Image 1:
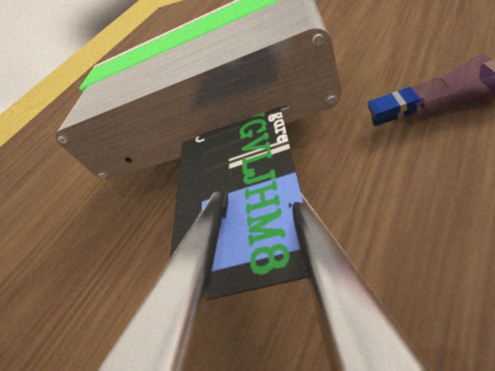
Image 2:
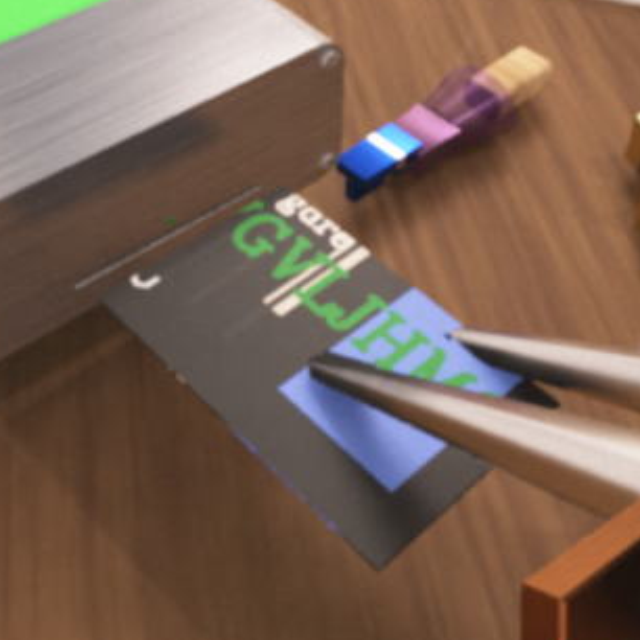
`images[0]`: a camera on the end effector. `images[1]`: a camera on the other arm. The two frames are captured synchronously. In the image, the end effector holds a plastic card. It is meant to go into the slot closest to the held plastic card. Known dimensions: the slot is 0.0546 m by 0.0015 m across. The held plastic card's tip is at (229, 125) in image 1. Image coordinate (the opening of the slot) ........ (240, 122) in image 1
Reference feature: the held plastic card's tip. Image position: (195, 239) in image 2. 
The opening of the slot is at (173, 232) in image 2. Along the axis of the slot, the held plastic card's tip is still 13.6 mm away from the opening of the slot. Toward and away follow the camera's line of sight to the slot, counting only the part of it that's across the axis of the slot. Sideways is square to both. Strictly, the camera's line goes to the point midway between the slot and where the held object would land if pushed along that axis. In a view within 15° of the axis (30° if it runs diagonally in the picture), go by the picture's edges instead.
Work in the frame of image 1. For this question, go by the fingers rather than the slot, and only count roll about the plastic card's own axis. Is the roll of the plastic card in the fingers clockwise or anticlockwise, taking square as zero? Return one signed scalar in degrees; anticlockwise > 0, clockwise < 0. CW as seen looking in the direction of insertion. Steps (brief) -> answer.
Across its tip, its midline runs from (184, 142) to (277, 107)
Square in the fingers, that would run from (178, 129) to (279, 122)
So it's rolled about 20° anticlockwise
Final answer: 20
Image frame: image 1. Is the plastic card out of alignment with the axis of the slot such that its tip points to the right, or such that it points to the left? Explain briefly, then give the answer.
Tip at (229, 125)
50 mm back along its center line: (233, 204)
If it were straight, that would be at (224, 203)
The difference has a component of 8.9 px to the right
At about 2.52 px/mm, that's 8.9 / 2.52 = 3.5 mm
Its back end leans asin(3.5 / 50) = 4° that way, so its tip points to the left
Final answer: left
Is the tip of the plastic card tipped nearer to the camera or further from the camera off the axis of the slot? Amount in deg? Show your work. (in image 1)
If it were straight, the plastic card would be seen about 37° from end-on
It's seen about 38° from end-on
Its back end leans 38 - 37 = 1° further from the camera, so its tip points nearer to the camera
Final answer: nearer, 1°
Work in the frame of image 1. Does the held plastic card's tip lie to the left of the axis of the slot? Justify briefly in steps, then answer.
Tip at (229, 125), slot at (240, 122)
Gap along the axis ≈ 13.6 mm
Pushed straight in, it lands at (230, 110)
Its miss has a component of 11.0 px to the left
Scale that way ≈ 1.84 px/mm
Offset = 11.0 / 1.84 = 6.0 mm
Final answer: yes
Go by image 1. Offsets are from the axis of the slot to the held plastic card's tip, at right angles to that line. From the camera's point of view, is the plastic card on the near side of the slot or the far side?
The near side.
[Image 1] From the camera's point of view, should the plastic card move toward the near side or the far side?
Toward the far side.
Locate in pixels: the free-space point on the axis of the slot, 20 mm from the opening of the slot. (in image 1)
(240, 146)
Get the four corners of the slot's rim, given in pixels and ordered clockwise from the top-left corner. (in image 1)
(198, 135), (286, 105), (287, 107), (199, 137)
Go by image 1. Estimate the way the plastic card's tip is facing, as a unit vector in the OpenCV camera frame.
[-0.07, -0.76, 0.65]
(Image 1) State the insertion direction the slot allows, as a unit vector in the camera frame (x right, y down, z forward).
[0.00, -0.75, 0.67]
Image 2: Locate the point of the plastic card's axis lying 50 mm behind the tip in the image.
(346, 370)
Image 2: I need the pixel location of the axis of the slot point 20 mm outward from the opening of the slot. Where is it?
(221, 278)
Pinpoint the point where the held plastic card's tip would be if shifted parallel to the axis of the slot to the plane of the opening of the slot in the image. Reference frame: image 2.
(161, 207)
